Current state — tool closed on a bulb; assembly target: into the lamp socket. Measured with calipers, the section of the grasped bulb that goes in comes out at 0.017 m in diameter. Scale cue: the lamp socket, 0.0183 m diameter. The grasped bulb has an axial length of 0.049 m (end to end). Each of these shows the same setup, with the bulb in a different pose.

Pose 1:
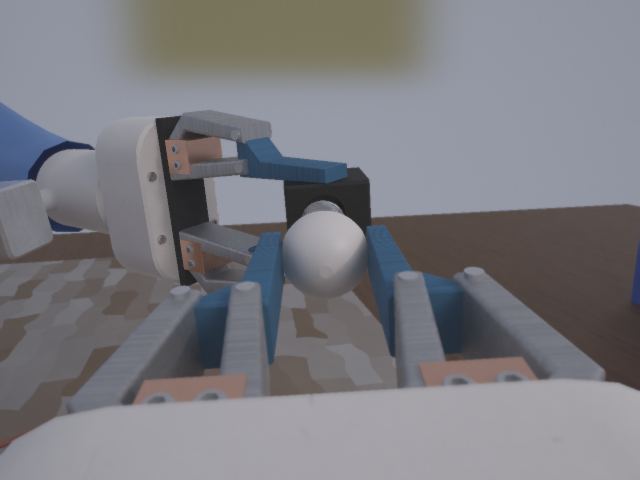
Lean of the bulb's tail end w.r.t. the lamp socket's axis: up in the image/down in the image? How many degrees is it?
3.3 deg down
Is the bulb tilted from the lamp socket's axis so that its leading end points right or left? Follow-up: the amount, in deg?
2.4 deg right
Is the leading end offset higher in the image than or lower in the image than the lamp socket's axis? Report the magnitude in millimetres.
3 mm higher
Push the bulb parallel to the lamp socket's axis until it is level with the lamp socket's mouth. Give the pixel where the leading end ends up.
(319, 209)
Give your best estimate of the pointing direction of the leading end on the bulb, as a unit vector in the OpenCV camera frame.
[-0.01, -0.33, 0.94]

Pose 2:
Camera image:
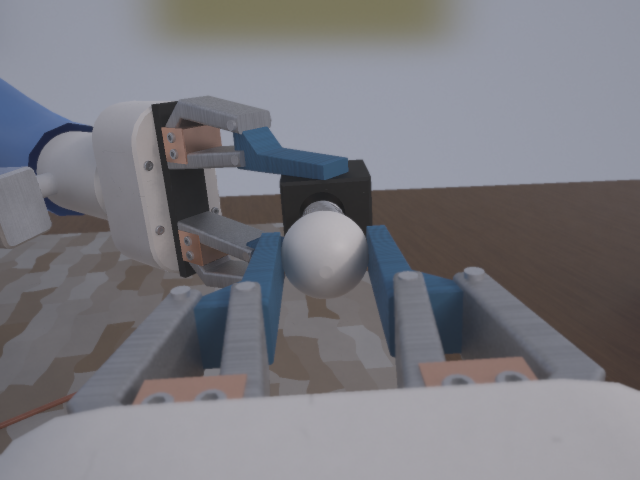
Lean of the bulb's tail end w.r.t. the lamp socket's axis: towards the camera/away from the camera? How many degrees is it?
0.0 deg
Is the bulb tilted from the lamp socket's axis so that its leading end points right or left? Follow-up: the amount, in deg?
0.0 deg
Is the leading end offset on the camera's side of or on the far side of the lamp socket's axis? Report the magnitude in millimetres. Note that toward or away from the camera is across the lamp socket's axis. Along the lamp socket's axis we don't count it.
0 mm
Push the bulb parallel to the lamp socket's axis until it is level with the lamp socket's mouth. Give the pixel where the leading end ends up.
(322, 214)
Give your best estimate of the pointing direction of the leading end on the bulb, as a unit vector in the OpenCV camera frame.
[-0.01, -0.33, 0.94]

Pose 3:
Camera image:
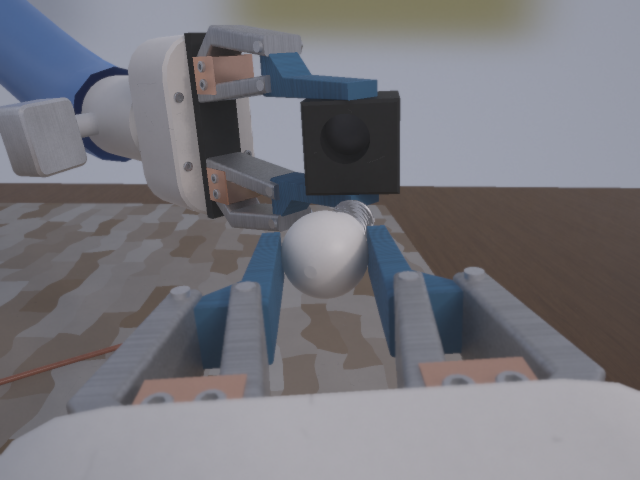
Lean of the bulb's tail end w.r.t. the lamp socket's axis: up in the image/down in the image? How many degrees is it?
0.8 deg down
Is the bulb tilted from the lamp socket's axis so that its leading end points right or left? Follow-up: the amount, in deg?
11.5 deg right
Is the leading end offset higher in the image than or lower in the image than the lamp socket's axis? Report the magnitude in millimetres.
30 mm lower
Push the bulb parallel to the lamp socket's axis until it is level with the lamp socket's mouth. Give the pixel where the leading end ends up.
(353, 217)
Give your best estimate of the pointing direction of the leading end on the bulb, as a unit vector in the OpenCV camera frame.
[0.32, -0.34, 0.89]

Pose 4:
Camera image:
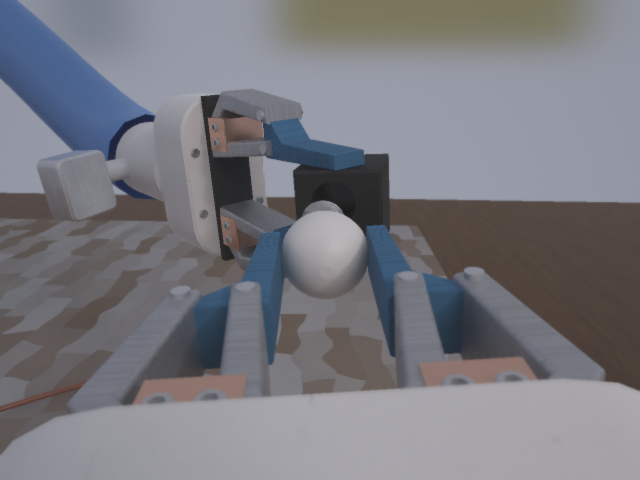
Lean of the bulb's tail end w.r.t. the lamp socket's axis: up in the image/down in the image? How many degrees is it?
0.5 deg down
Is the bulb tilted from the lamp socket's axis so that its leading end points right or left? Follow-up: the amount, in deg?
12.4 deg left
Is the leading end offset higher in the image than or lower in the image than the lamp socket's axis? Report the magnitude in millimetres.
3 mm lower
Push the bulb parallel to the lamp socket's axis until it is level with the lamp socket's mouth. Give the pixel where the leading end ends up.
(329, 211)
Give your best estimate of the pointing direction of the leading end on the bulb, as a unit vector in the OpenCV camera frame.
[-0.01, -0.33, 0.94]

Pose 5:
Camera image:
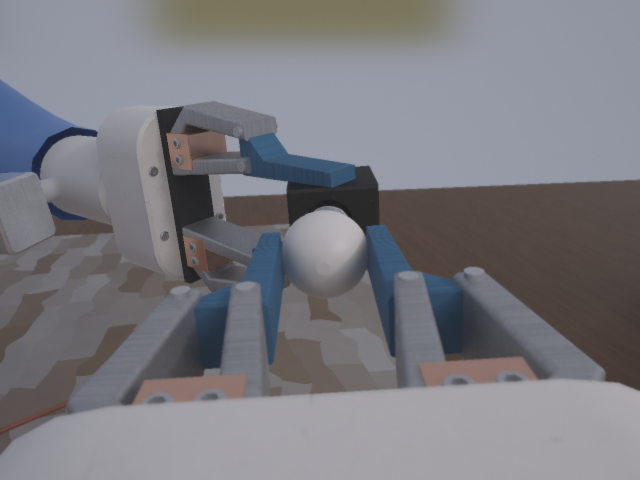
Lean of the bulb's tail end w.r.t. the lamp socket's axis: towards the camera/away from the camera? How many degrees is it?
4.3 deg towards
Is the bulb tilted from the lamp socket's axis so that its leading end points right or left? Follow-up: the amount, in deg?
3.3 deg right
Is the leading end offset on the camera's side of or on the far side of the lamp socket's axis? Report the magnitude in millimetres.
0 mm
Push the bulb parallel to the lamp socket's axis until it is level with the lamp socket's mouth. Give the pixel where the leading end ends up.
(328, 221)
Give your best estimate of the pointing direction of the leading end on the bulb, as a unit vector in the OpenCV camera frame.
[0.06, -0.27, 0.96]

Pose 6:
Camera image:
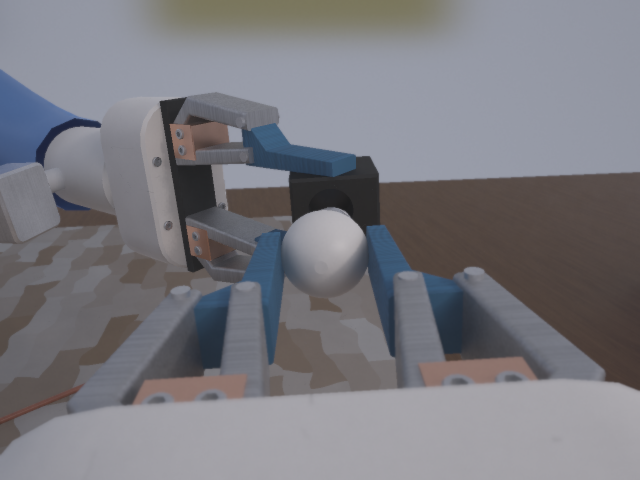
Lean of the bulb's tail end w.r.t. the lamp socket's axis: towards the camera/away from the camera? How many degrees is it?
6.4 deg towards
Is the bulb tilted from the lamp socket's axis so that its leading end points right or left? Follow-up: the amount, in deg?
5.3 deg right
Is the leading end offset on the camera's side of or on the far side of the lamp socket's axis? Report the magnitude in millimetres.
3 mm to the far side
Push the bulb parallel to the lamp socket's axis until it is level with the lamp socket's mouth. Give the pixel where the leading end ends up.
(330, 218)
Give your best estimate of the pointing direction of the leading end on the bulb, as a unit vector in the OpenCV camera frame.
[0.10, -0.25, 0.96]

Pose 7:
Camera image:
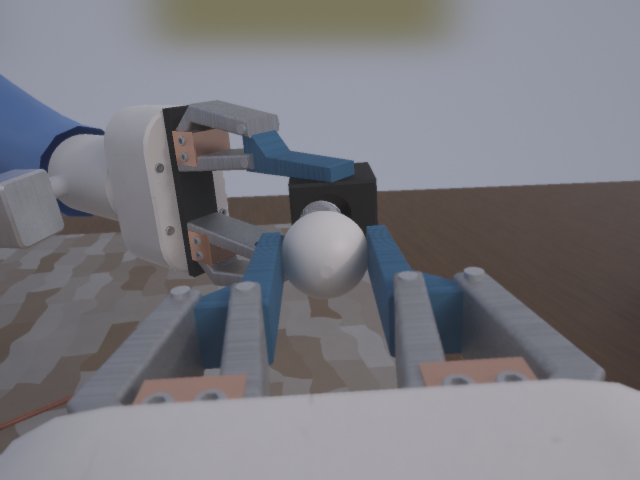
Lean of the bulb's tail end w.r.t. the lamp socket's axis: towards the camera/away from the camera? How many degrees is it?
0.2 deg away
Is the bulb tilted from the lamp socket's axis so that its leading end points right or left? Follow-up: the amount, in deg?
1.1 deg left
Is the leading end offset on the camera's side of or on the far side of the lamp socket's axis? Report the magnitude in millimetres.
3 mm to the camera's side
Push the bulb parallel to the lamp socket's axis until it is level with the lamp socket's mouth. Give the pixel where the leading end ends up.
(320, 209)
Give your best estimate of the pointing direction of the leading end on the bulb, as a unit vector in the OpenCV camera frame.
[-0.03, -0.33, 0.94]

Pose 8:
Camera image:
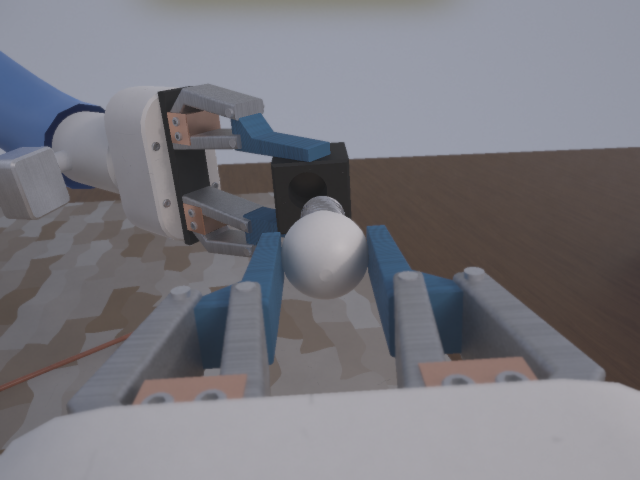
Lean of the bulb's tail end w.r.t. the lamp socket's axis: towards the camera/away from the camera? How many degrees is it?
0.0 deg
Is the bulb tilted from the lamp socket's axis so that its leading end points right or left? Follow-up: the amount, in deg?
0.0 deg
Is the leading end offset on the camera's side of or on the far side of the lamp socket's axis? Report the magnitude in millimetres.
5 mm to the camera's side
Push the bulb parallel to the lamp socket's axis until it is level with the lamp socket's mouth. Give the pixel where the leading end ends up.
(320, 180)
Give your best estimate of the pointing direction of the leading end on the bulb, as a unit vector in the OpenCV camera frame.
[-0.01, -0.39, 0.92]
